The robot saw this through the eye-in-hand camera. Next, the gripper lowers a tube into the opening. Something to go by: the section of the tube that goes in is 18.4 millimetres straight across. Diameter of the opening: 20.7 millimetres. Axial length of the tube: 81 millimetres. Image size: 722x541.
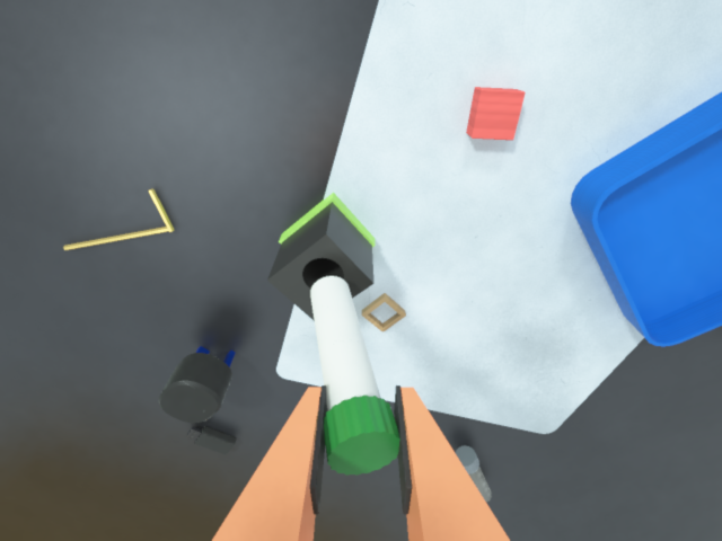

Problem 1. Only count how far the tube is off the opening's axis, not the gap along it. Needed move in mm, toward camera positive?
1.3 mm

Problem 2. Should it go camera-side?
Yes.

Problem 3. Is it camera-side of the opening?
No.

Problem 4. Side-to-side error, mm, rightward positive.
4.1 mm

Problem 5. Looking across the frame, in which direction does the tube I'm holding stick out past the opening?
To the right.

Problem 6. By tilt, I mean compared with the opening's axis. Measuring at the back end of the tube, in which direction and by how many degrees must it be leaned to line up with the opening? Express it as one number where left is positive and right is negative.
+11.9°

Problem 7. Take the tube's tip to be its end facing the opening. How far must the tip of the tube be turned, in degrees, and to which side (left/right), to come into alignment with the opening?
11.9 degrees, right
